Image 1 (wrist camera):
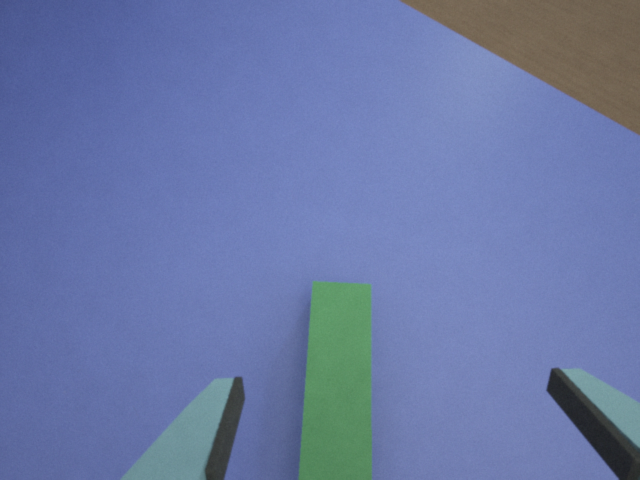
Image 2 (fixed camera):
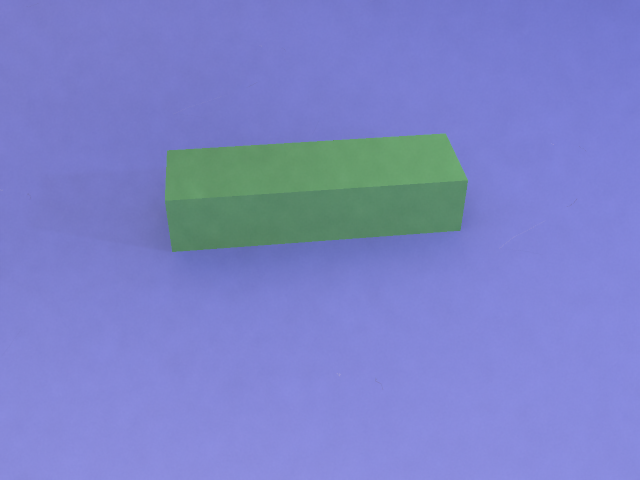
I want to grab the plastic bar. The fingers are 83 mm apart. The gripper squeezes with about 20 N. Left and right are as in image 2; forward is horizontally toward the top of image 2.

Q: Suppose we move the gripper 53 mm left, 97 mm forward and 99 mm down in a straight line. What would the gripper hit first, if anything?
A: Nothing
